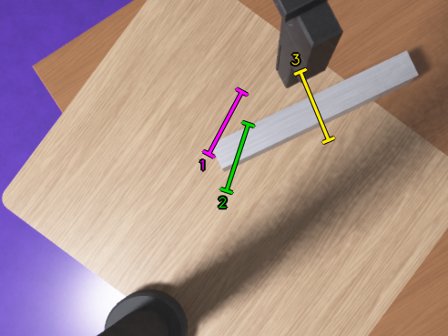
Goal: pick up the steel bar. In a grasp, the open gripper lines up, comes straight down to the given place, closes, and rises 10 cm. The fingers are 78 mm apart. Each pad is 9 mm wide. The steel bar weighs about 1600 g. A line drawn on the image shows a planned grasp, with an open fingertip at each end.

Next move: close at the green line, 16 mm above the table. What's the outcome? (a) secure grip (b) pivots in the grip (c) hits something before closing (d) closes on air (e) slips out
b
